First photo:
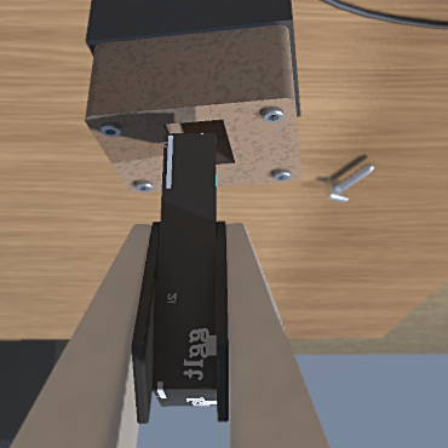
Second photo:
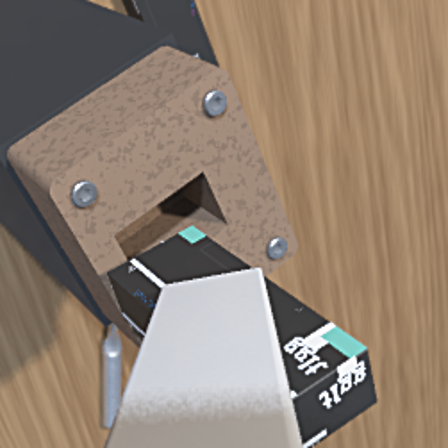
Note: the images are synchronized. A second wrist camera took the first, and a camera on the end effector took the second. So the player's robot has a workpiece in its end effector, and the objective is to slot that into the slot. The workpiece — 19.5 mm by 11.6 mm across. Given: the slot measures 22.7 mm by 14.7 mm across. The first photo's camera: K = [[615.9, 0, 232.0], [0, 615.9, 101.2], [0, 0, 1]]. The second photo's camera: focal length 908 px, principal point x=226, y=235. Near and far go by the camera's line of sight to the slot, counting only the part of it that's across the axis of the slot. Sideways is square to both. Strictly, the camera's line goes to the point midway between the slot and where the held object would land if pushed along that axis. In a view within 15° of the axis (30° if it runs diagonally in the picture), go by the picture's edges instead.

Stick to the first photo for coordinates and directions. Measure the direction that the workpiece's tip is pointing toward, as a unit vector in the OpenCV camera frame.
[-0.02, -0.83, 0.56]
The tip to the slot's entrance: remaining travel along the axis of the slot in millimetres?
7 mm
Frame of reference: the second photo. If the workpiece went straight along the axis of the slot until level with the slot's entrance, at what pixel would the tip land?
x=140, y=257
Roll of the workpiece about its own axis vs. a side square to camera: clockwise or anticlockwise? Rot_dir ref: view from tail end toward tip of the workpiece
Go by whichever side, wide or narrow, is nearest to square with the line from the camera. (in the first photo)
Anticlockwise
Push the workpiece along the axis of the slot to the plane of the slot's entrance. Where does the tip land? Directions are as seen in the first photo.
x=192, y=127
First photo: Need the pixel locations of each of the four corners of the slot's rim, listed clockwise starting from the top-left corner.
x=163, y=124, x=223, y=119, x=235, y=163, x=182, y=167
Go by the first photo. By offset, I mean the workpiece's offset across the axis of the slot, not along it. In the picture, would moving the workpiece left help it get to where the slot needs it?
No
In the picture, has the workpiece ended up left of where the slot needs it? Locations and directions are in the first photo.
Yes
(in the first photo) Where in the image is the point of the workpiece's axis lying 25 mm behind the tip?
x=189, y=255
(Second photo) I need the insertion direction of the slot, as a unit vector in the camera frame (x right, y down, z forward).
[-0.54, -0.36, 0.76]
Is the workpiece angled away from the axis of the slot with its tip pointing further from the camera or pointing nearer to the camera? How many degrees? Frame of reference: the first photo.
0°
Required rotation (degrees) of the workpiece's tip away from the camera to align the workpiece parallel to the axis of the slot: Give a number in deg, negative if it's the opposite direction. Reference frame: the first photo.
0
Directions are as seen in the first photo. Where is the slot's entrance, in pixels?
x=201, y=144
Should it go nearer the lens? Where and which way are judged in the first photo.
No
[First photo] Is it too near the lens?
Yes
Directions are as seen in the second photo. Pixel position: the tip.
x=157, y=271
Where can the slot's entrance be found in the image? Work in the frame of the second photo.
x=173, y=230
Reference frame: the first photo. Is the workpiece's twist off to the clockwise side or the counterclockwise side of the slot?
clockwise
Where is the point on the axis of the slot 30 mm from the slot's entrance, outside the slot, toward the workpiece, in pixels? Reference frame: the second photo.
x=255, y=289
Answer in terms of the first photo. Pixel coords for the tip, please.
x=191, y=153
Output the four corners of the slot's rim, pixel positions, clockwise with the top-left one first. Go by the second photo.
x=113, y=235, x=203, y=171, x=228, y=224, x=143, y=288
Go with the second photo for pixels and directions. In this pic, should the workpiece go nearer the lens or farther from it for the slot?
Farther
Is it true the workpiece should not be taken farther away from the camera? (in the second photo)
No
